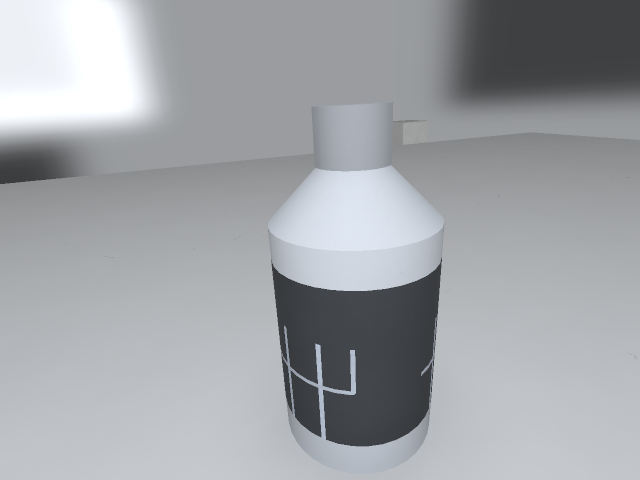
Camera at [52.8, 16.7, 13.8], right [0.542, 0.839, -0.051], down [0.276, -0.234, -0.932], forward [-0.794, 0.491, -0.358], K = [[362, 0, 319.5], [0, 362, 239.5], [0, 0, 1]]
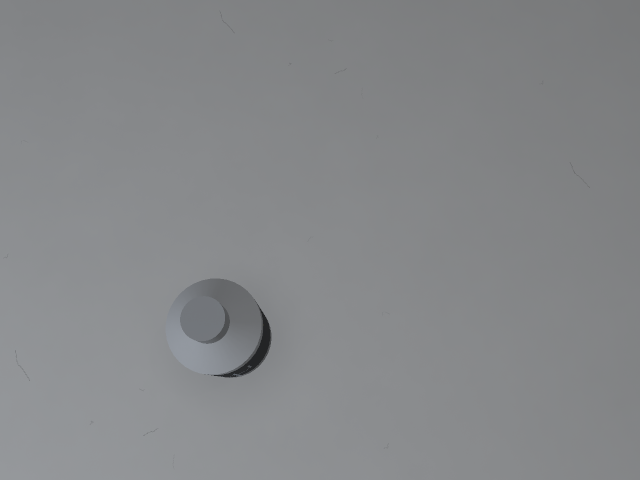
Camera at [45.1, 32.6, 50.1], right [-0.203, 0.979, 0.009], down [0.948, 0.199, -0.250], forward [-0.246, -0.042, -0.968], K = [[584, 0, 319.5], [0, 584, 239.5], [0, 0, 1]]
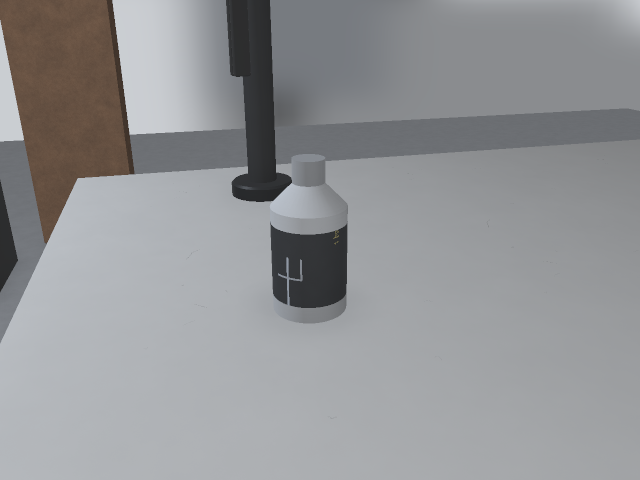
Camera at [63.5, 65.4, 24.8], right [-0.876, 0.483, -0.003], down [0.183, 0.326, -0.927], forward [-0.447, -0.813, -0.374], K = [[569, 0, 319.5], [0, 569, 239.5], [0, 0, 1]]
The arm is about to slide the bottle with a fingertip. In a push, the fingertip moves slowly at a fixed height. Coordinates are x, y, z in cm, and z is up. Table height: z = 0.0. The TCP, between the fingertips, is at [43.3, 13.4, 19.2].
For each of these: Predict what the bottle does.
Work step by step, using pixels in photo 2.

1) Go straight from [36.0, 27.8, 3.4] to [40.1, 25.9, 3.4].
Center of mass: [222, 331]
Path: [280, 266] to [246, 310]
The push is 3.4 cm up, and the edge of the base is 3.3 cm past the center of mass.
Tipping takes table friction over about 1.0, and most tables have less.
Answer: It slides along, and stays upright.
